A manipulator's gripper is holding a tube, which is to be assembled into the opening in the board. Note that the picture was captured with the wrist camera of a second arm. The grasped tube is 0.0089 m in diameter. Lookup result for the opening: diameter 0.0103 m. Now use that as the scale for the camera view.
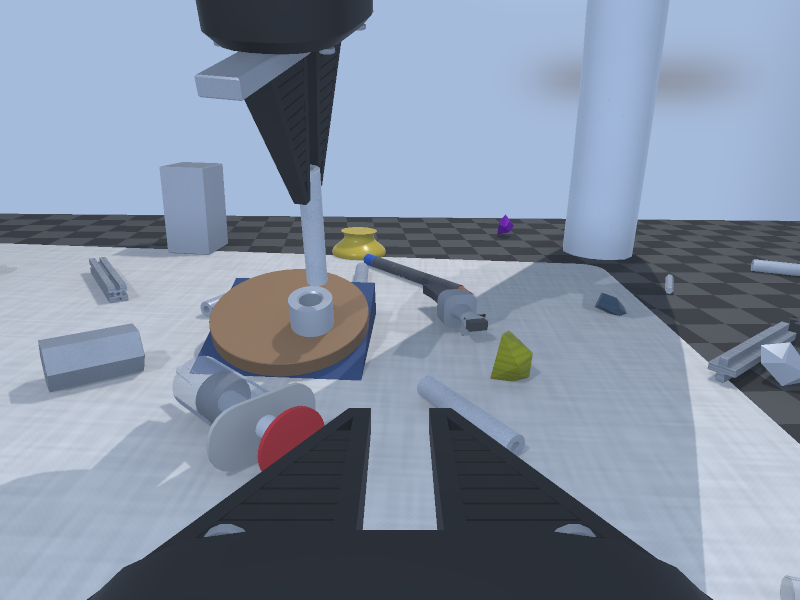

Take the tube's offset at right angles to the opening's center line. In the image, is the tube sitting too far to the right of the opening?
Yes
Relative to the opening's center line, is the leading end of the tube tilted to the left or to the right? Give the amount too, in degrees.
0.2° left
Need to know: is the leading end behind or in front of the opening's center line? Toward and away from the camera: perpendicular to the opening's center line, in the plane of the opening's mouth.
in front
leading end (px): [317, 280]
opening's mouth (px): [310, 298]
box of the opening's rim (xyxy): [298, 291, 321, 305]
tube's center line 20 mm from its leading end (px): [314, 241]
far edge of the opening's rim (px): [309, 292]
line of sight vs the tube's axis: 56.3°
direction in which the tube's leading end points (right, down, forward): [-0.02, 0.81, 0.59]
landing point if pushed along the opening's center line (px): [318, 299]
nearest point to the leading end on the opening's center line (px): [308, 279]
